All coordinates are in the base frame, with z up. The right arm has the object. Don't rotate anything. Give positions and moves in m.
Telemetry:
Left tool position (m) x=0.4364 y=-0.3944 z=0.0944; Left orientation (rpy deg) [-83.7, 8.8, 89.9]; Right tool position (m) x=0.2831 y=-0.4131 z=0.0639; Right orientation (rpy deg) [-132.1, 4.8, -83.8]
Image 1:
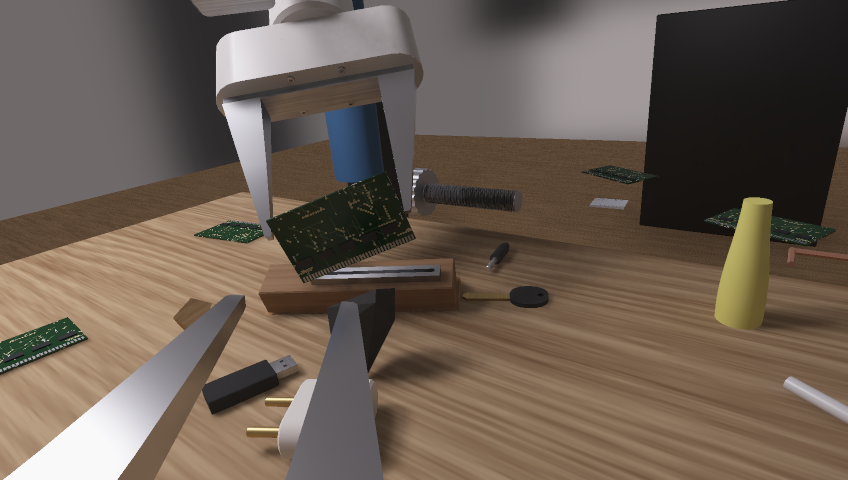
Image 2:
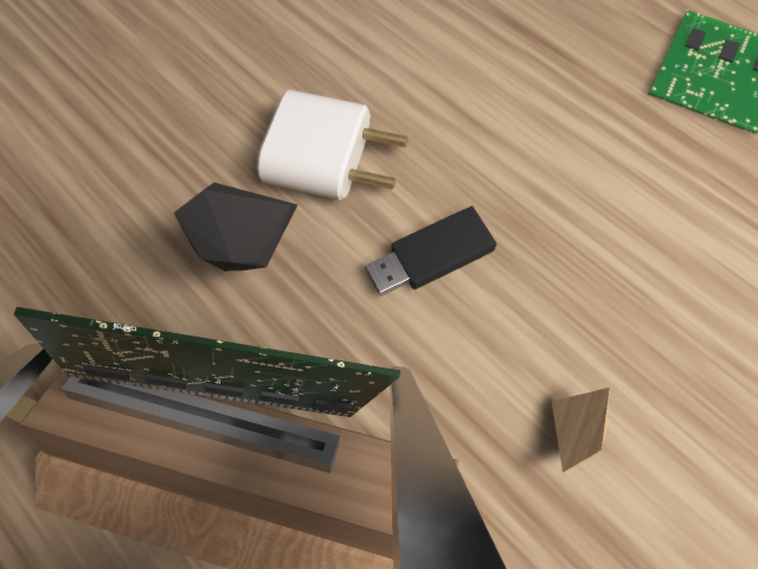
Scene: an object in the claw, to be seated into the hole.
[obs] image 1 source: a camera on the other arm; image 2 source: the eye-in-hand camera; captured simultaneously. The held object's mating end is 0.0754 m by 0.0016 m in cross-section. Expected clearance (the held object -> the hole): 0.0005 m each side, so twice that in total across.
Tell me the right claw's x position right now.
0.2831

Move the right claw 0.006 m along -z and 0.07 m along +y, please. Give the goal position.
x=0.2831 y=-0.3431 z=0.0579

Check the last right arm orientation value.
[-132.1, 4.8, -83.8]
